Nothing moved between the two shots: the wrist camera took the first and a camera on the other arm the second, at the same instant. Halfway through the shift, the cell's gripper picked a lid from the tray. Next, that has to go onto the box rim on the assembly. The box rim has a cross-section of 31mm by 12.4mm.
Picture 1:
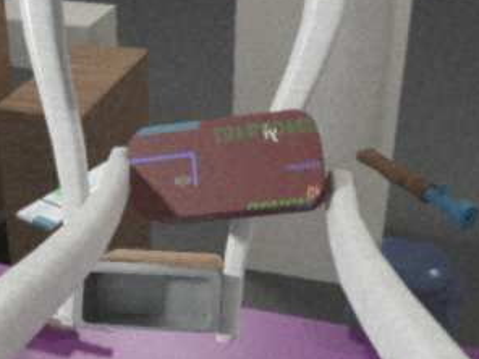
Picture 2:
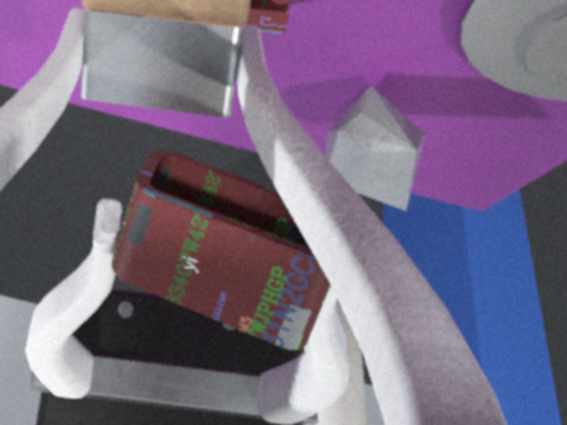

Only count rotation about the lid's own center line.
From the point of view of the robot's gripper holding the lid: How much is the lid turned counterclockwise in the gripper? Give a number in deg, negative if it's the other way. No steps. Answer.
11
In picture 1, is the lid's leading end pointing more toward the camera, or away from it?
Away
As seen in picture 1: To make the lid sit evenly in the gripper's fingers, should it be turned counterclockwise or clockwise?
Clockwise
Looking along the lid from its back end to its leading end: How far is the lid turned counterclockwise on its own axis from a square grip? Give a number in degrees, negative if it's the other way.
11
